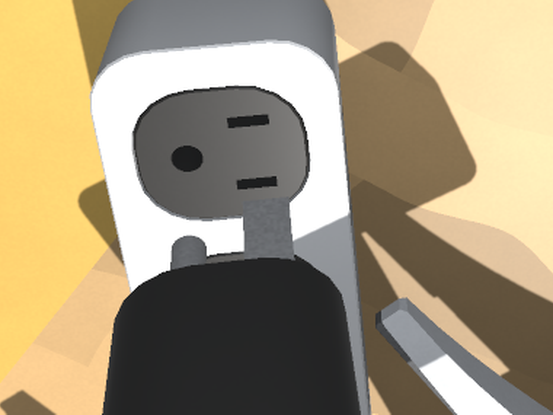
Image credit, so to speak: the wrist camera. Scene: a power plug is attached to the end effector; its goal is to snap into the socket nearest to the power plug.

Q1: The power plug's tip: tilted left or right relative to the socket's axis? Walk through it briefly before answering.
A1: Tip at (231, 242)
20 mm back along its center line: (233, 348)
If it were straight, that would be at (221, 349)
The difference has a component of 11.8 px right
At about 8.22 px/mm, that's 11.8 / 8.22 = 1.4 mm
Its back end leans asin(1.4 / 20) = 4° that way, so its tip points left
Answer: Left

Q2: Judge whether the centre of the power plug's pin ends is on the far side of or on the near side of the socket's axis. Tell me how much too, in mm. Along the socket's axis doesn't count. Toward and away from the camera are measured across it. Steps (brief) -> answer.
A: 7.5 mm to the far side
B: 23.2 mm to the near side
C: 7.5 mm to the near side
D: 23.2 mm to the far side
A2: Tip at (231, 242), socket at (222, 155)
Gap along the axis ≈ 30.8 mm
Pushed straight in, it lands at (243, 119)
Its miss has a component of 37.3 px to the near side
Scale that way ≈ 4.98 px/mm
Offset = 37.3 / 4.98 = 7.5 mm
Answer: C
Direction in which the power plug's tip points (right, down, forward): [-0.17, -0.43, 0.89]
